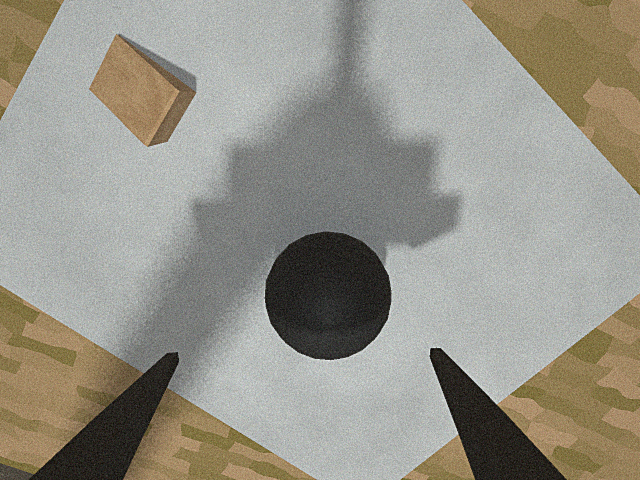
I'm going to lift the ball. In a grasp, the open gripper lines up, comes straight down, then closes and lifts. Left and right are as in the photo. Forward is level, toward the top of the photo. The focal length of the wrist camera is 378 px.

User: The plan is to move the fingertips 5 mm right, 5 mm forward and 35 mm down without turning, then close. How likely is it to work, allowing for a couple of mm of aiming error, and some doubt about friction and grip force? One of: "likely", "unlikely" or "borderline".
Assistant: borderline

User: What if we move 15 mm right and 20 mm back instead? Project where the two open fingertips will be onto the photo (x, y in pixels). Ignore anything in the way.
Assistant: (216, 393) and (458, 389)

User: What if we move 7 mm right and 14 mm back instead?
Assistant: (197, 381) and (442, 377)
